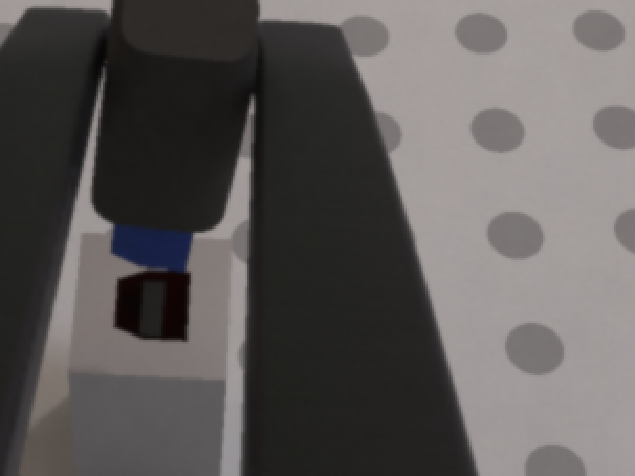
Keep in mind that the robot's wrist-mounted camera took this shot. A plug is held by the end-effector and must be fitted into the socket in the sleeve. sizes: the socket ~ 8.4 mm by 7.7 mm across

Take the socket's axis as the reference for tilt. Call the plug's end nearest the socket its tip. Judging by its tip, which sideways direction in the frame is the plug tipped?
Left
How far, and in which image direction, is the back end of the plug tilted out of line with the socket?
5° to the right
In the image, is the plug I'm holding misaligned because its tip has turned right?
No
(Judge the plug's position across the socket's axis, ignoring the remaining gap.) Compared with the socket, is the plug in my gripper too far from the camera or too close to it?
It's too close to the camera.
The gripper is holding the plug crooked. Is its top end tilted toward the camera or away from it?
toward
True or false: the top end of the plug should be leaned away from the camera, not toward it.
True
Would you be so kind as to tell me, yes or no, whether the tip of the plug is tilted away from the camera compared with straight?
Yes
